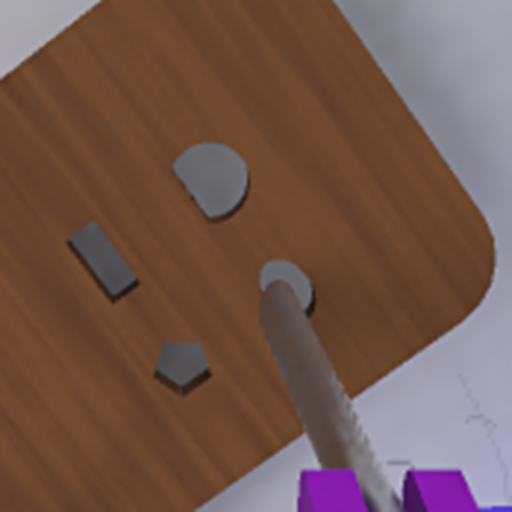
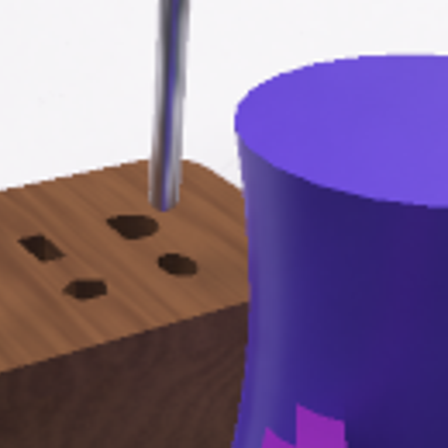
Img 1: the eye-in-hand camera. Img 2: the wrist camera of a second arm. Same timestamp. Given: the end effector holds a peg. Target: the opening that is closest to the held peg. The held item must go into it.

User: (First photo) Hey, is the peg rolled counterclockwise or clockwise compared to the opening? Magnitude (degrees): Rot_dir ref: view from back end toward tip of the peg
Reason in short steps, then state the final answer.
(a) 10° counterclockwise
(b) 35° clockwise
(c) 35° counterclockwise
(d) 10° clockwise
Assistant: Across its tip, its midline runs from (258, 311) to (297, 309)
Matched to the opening, that would run from (261, 321) to (293, 298)
So it's rolled about 35° clockwise
Answer: b
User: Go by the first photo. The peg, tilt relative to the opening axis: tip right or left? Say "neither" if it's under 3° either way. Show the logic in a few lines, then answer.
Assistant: Tip at (277, 310)
50 mm back along its center line: (357, 481)
If it were straight, that would be at (315, 417)
The difference has a component of 45.3 px right
At about 11.16 px/mm, that's 45.3 / 11.16 = 4.1 mm
Its back end leans asin(4.1 / 50) = 5° that way, so its tip points left
Answer: Left
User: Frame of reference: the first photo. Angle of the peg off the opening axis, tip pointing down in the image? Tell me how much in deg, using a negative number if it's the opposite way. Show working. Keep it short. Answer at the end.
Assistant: Tip at (277, 310)
50 mm back along its center line: (357, 481)
If it were straight, that would be at (315, 417)
The difference has a component of 64.7 px down in the image
At about 10.75 px/mm, that's 64.7 / 10.75 = 6.0 mm
Its back end leans asin(6.0 / 50) = 7° that way, so its tip points up in the image
Answer: -7
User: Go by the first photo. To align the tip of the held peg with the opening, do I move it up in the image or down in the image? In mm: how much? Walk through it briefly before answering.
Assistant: Tip at (277, 310), opening at (287, 291)
Gap along the axis ≈ 11.0 mm
Pushed straight in, it lands at (271, 292)
Its miss has a component of 1.6 px down in the image
Scale that way ≈ 8.22 px/mm
Offset = 1.6 / 8.22 = 0.2 mm
Answer: 0.2 mm up
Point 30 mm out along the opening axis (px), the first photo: (308, 343)
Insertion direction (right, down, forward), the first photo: [0.03, -0.29, 0.96]
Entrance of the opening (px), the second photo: (177, 264)
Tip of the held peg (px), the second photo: (163, 199)
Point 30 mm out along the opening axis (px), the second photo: (175, 79)
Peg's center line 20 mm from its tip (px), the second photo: (170, 80)
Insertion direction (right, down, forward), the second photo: [-0.03, 0.88, 0.47]
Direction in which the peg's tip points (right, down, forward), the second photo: [-0.10, 0.81, 0.57]
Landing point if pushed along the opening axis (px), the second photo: (165, 264)
